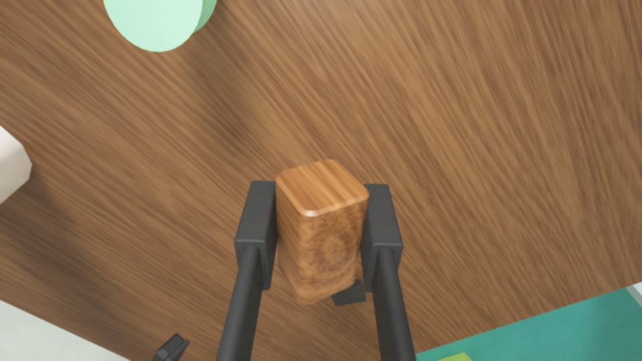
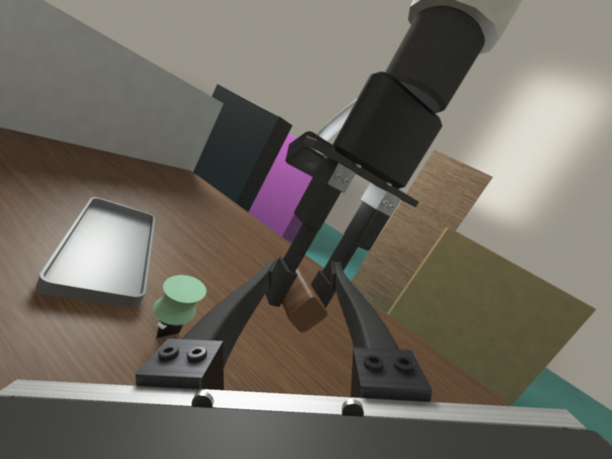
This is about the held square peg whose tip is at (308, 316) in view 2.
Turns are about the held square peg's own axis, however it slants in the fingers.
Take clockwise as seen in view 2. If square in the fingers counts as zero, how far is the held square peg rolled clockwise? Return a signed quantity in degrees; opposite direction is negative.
+29.9
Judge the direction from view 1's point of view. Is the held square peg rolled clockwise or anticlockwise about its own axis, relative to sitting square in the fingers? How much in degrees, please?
29.9° anticlockwise
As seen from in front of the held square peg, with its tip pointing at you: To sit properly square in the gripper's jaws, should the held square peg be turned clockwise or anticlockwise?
anticlockwise
